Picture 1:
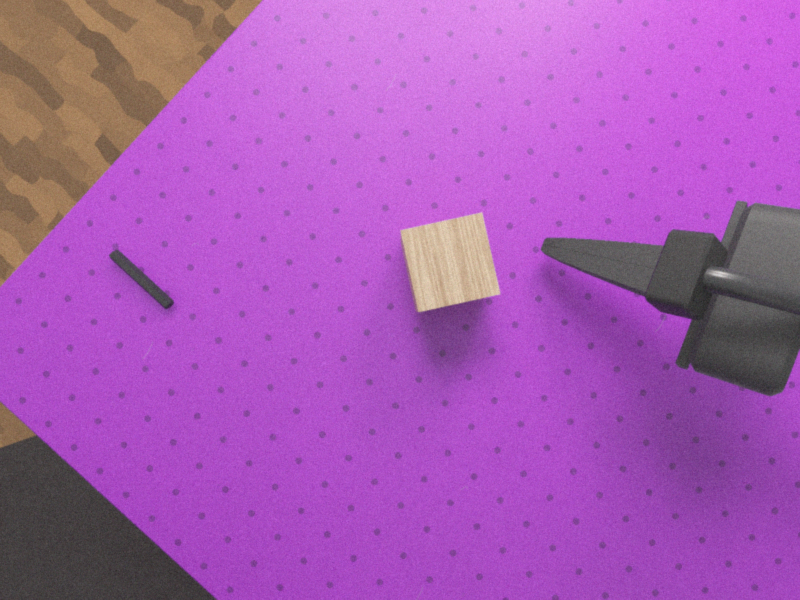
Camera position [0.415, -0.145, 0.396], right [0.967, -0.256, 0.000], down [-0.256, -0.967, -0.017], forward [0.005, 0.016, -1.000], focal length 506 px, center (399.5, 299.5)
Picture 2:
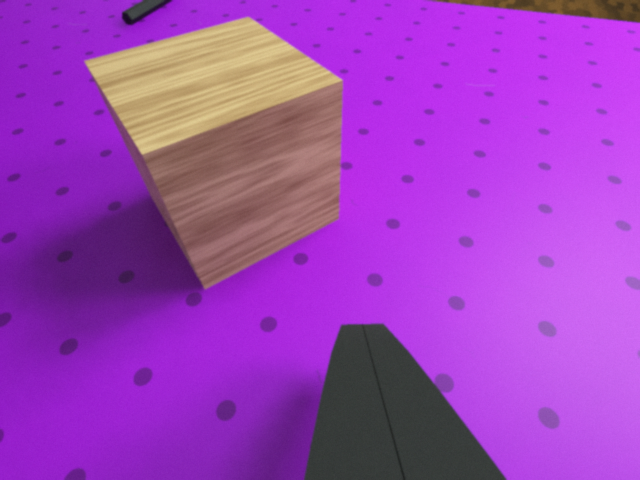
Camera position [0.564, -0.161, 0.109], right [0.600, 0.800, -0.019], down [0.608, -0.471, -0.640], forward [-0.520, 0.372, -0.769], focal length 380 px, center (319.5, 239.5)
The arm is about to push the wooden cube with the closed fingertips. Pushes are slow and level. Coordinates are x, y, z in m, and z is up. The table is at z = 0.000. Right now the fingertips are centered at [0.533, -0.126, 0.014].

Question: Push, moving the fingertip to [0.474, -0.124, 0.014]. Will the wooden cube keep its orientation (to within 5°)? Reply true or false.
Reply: true

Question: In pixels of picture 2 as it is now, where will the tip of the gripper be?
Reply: [256, 206]

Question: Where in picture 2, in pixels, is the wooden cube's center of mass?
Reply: [227, 149]

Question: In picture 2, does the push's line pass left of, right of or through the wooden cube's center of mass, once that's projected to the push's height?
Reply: Through it
